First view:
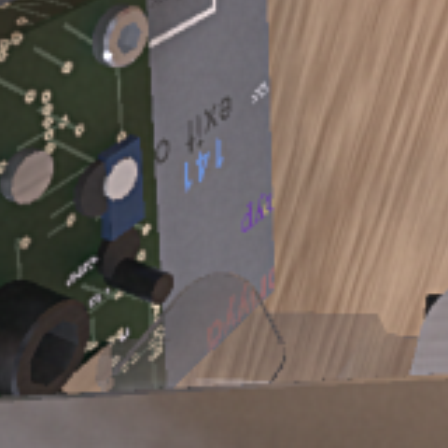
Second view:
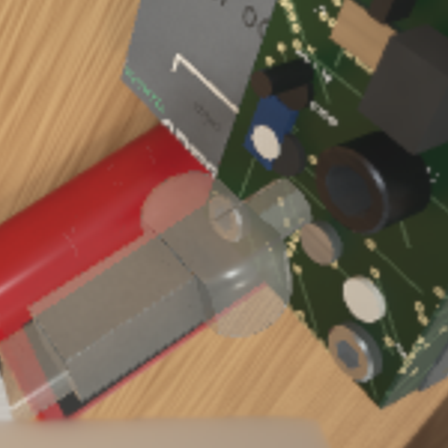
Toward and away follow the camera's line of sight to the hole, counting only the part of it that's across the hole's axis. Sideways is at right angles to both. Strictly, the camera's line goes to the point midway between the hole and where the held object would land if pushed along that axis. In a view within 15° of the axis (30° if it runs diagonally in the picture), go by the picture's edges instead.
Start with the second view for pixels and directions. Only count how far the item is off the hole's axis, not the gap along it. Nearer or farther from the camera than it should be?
farther
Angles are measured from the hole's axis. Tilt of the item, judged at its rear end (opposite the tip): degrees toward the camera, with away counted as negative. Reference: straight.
-16.6°
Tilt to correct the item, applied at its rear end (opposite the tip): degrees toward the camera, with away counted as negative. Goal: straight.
16.6°
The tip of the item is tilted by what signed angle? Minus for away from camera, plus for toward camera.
+16.6°
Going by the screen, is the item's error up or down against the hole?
The error is up on the screen.
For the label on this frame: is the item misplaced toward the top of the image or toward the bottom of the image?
Top
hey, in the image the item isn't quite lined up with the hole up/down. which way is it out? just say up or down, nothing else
up
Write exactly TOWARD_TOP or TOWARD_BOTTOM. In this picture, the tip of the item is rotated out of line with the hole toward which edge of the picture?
TOWARD_TOP
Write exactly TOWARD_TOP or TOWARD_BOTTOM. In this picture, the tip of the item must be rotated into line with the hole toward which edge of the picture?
TOWARD_BOTTOM
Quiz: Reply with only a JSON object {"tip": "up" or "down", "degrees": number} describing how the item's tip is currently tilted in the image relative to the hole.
{"tip": "up", "degrees": 9.3}
